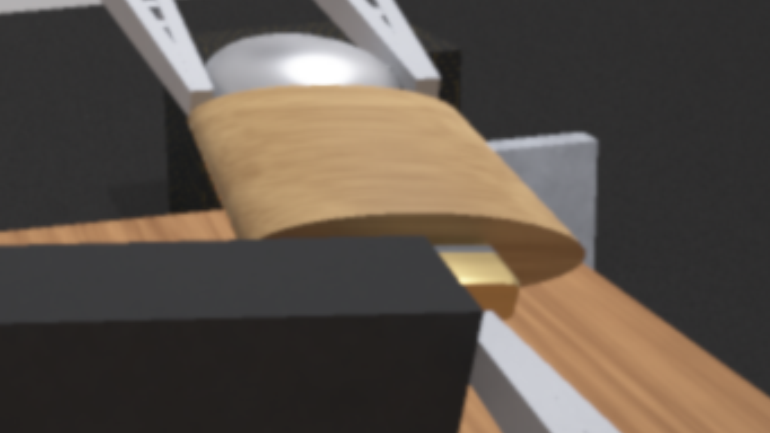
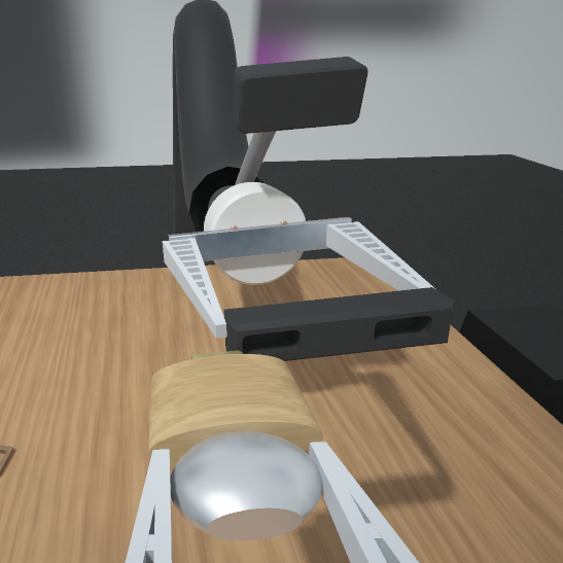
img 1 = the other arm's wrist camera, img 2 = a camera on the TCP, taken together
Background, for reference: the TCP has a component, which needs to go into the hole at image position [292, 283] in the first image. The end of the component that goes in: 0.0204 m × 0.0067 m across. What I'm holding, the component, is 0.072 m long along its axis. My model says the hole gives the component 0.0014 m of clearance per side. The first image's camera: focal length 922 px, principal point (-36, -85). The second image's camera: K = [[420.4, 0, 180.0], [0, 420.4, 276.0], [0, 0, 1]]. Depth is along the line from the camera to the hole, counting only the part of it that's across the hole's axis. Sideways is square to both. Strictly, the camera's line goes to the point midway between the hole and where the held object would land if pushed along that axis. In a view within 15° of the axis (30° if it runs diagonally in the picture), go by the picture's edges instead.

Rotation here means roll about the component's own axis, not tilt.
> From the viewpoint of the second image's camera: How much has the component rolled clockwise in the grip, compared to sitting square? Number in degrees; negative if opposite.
-4

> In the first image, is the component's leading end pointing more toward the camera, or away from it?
toward
